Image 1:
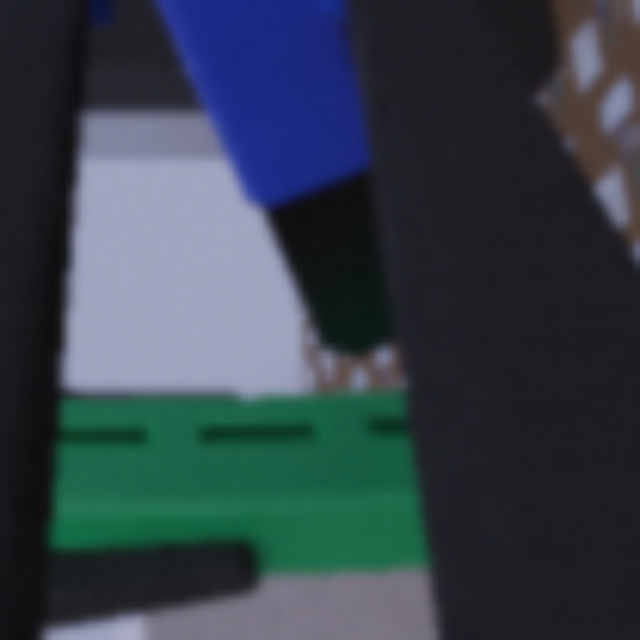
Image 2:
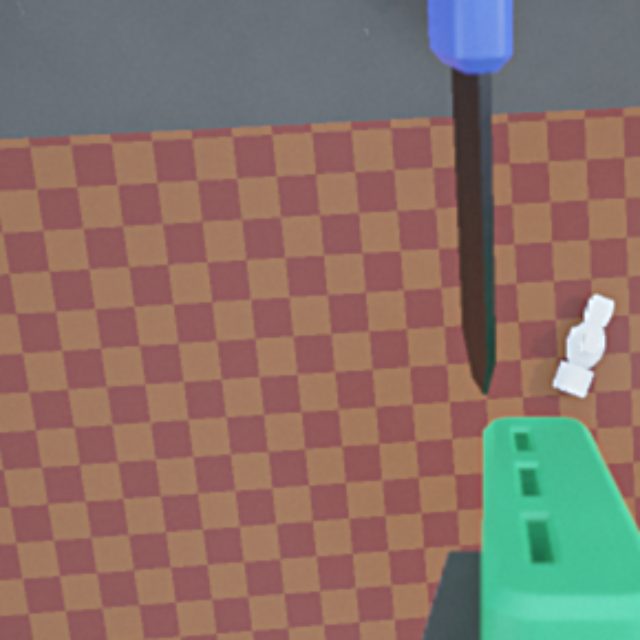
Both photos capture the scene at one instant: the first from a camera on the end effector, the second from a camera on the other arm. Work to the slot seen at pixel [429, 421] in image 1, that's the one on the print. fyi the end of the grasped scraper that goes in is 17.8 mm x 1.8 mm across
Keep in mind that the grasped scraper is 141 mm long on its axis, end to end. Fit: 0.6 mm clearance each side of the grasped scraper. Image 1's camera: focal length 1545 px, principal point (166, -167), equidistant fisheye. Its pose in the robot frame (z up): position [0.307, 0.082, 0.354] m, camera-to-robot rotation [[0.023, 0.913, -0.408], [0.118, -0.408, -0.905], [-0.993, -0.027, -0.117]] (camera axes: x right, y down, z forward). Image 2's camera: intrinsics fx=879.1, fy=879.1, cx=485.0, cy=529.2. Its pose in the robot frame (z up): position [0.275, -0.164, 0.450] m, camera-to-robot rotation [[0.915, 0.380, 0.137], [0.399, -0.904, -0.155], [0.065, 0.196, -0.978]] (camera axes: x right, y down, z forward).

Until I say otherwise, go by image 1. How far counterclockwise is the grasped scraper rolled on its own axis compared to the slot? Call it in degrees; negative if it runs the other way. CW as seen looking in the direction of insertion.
15
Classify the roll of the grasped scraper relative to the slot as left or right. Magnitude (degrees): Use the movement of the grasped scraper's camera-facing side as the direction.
right, 15°
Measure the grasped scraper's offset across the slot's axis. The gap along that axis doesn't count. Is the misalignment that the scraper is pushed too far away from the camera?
Yes
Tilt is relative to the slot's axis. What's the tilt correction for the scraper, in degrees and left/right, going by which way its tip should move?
14° left
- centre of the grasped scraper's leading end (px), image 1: (380, 348)
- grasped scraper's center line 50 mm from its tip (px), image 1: (316, 176)
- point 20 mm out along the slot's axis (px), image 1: (442, 366)
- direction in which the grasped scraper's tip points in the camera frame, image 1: [0.28, 0.73, 0.63]
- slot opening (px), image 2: (522, 438)
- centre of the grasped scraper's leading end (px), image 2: (479, 385)
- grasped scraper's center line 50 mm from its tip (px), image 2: (470, 77)
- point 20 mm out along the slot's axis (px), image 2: (524, 334)
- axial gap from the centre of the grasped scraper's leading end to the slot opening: 11.8 mm
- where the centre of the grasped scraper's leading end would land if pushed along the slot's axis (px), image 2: (479, 449)
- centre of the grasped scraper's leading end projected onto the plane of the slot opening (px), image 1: (375, 381)
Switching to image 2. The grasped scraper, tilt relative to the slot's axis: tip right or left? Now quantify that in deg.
right, 1°
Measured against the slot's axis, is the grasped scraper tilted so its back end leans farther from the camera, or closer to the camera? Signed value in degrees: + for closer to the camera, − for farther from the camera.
14
